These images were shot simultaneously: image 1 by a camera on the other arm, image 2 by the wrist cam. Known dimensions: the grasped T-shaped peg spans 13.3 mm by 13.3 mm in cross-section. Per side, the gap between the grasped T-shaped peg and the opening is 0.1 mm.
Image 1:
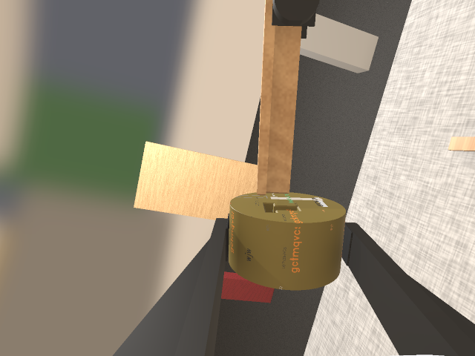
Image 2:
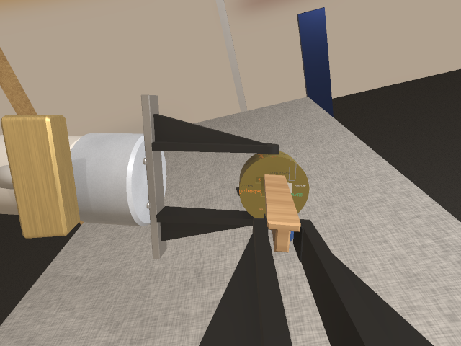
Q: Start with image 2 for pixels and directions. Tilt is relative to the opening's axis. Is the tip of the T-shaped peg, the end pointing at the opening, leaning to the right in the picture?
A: Yes
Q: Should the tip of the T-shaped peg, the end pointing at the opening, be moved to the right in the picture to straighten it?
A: No
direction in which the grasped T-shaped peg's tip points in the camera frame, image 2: [0.09, -0.25, 0.96]
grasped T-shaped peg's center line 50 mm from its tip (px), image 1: (280,64)
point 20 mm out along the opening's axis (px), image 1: (284,158)
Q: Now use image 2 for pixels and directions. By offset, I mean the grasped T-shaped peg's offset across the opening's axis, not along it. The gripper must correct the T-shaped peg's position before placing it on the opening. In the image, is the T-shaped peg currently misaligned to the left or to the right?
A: To the right
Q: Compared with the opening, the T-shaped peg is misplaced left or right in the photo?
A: Right
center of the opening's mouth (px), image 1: (281,207)
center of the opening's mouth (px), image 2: (265,186)
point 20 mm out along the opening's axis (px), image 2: (268,196)
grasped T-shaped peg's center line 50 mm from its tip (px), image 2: (278,213)
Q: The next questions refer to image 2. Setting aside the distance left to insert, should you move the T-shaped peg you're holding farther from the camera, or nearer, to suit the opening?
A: Farther
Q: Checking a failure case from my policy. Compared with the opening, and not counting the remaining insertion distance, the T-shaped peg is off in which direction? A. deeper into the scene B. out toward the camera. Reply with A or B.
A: B
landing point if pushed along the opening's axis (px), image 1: (271,204)
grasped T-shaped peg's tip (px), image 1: (272,191)
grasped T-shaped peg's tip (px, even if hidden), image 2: (273,184)
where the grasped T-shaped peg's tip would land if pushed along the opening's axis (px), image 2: (273,182)
